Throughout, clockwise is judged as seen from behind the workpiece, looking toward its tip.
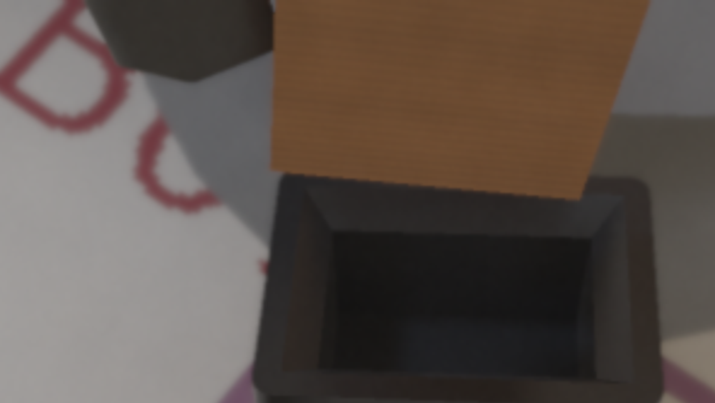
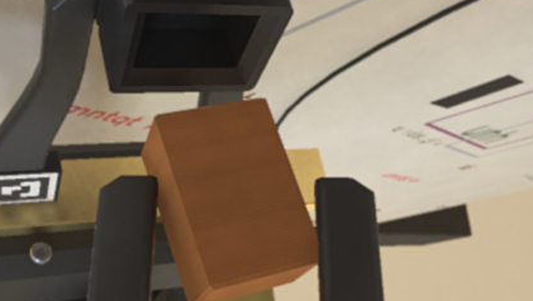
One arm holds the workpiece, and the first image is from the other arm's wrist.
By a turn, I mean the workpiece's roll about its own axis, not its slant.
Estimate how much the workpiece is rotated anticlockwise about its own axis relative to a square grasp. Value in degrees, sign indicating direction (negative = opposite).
-17
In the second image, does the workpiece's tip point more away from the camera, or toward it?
away
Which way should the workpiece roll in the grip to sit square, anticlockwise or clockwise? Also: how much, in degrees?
anticlockwise, 17°
